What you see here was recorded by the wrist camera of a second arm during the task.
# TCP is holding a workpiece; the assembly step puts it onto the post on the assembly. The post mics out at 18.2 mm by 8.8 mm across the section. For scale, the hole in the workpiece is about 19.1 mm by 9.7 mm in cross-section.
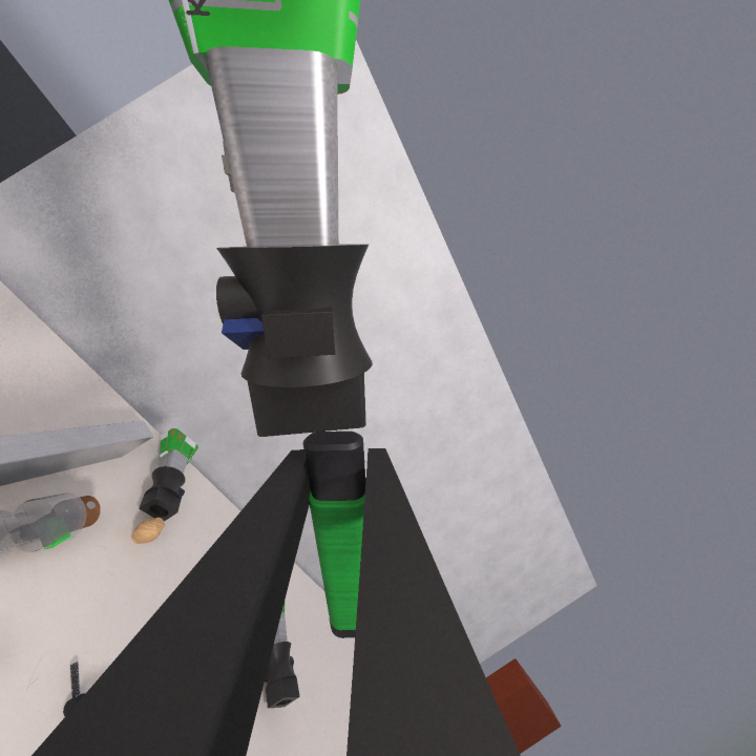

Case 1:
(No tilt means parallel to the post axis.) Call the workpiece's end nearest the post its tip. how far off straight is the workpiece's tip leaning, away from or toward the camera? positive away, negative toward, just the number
-5°

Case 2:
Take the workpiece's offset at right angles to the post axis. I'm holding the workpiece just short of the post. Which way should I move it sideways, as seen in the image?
Right.

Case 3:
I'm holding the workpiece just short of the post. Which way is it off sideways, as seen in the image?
Left.

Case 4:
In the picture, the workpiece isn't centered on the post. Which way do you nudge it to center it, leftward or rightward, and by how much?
Rightward, 5 mm

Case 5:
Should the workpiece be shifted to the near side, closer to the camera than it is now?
Yes

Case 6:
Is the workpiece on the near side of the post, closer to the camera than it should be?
No

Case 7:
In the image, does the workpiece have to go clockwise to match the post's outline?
Yes.
